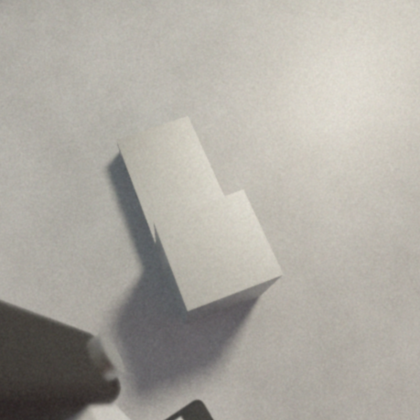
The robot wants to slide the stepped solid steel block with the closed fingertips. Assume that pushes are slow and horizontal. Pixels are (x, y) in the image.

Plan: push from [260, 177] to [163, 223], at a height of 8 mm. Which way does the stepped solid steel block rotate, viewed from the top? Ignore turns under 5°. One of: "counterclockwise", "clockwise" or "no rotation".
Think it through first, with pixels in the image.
In the image, it goes mostly left.
The center of mass is at [198, 233]. Projected to the push's height, it's at [197, 238].
The push's line passes above the center of mass.
Pushing left, above the center of mass, turns it counterclockwise.
Answer: counterclockwise
